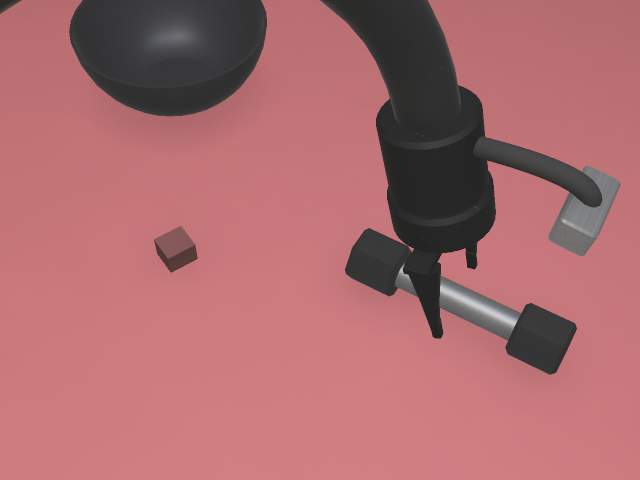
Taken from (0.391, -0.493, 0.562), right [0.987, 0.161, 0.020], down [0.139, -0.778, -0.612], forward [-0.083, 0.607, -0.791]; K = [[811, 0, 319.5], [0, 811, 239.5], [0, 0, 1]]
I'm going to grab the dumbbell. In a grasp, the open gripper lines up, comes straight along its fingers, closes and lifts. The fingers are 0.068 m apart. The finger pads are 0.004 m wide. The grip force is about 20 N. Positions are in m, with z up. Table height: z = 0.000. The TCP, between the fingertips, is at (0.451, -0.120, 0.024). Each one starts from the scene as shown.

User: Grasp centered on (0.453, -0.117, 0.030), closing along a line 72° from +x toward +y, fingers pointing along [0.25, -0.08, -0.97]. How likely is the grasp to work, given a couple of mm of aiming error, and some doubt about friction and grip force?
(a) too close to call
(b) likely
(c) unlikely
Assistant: c

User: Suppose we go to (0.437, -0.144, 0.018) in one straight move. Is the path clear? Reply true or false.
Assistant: false

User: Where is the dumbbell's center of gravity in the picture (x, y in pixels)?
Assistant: (457, 299)
